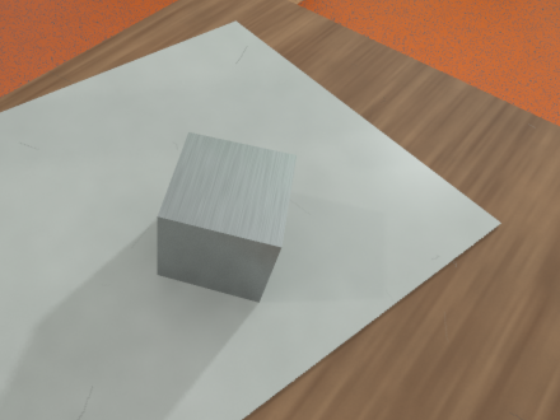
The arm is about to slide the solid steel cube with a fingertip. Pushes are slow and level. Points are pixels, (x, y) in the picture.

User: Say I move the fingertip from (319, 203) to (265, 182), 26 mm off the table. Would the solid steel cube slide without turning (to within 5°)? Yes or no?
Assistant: No

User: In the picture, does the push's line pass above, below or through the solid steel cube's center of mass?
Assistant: Above it

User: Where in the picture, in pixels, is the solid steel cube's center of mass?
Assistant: (224, 217)
